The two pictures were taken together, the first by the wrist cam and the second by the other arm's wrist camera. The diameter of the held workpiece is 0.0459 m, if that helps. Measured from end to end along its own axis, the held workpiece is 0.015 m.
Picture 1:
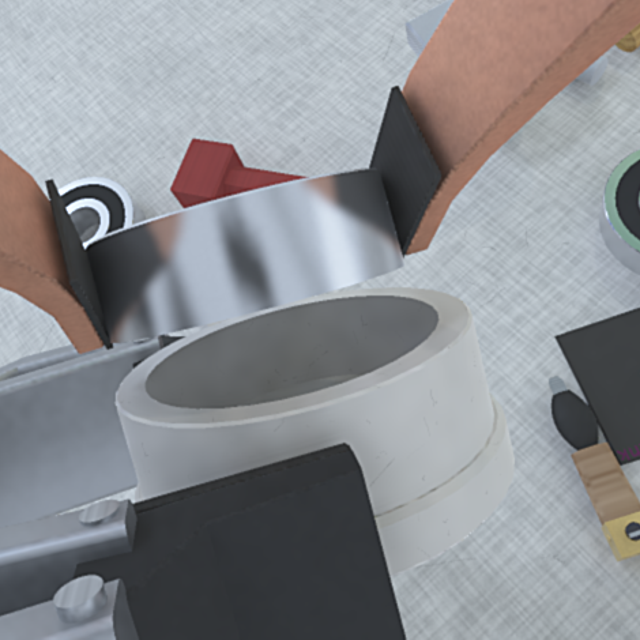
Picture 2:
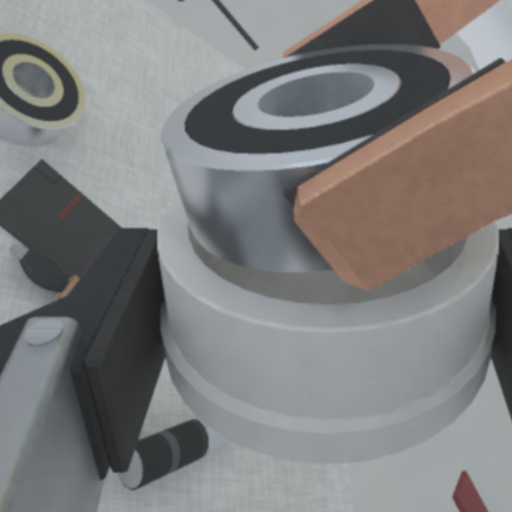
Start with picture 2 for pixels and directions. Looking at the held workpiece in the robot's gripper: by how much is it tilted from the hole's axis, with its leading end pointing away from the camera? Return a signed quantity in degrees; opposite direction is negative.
0

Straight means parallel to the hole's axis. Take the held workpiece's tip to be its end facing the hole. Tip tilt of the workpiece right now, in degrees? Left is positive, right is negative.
-10°

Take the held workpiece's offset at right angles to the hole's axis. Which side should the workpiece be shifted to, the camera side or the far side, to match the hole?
The far side, 3.2 mm.

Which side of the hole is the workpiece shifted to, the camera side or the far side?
The camera side, 3.2 mm.

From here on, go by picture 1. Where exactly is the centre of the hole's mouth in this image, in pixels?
(289, 344)

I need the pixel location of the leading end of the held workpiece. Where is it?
(257, 302)

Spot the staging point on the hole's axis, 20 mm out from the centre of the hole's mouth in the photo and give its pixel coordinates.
(257, 220)

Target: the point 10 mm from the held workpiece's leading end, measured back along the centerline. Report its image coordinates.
(240, 239)

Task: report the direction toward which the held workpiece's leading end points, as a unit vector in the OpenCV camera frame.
[0.25, 0.97, -0.04]

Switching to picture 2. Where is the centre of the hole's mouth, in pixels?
(328, 211)

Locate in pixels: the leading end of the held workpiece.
(333, 179)

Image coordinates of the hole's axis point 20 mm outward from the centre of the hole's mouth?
(328, 100)

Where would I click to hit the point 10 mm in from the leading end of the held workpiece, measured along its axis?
(321, 121)

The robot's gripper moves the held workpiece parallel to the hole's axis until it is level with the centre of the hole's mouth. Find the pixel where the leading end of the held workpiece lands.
(332, 222)

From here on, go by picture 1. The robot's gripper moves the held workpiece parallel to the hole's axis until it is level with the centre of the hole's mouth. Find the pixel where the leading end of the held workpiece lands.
(269, 350)
